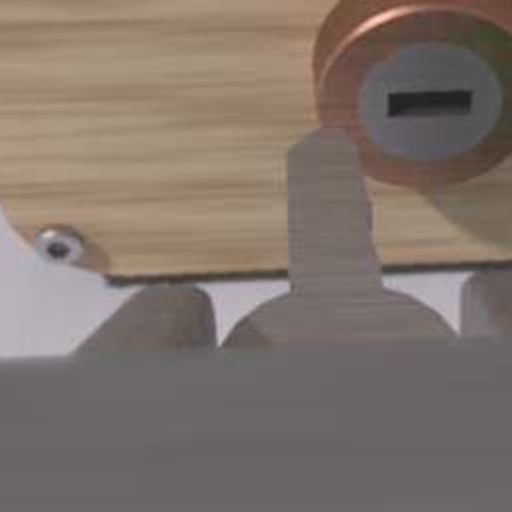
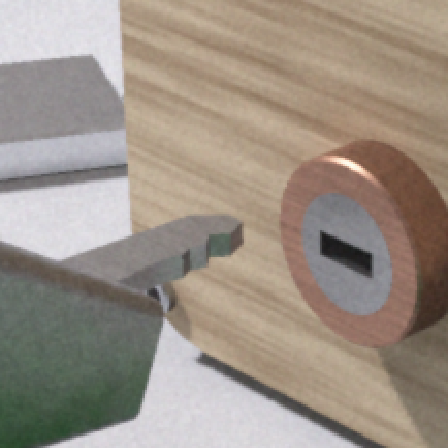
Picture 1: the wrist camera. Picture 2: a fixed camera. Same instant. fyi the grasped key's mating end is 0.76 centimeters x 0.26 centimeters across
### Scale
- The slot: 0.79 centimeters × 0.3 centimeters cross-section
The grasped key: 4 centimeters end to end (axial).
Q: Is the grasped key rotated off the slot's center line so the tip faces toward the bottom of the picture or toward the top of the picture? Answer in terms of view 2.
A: down
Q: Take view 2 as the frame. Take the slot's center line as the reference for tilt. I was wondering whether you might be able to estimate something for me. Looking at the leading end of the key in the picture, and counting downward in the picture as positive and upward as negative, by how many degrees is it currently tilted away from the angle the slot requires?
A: +2°
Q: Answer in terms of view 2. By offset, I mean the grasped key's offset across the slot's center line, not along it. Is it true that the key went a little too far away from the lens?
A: Yes
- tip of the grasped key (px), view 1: (329, 140)
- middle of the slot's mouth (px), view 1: (429, 103)
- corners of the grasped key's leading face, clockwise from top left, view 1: (315, 128), (341, 127), (342, 151), (317, 152)
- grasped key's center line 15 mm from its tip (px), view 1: (334, 254)
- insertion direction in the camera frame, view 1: [-0.08, -0.78, 0.62]
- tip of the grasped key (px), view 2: (235, 229)
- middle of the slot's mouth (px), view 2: (346, 254)
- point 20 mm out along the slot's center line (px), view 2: (203, 317)
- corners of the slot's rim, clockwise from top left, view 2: (320, 229), (373, 254), (373, 279), (320, 254)
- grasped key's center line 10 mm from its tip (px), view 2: (162, 256)
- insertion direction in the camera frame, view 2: [0.64, -0.36, 0.67]
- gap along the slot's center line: 7 mm
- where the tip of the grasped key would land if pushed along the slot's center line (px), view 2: (283, 209)
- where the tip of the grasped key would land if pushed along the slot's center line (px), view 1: (325, 91)
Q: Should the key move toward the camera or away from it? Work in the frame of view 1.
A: away
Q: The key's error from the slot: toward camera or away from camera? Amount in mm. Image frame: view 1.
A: Toward camera, 3 mm.
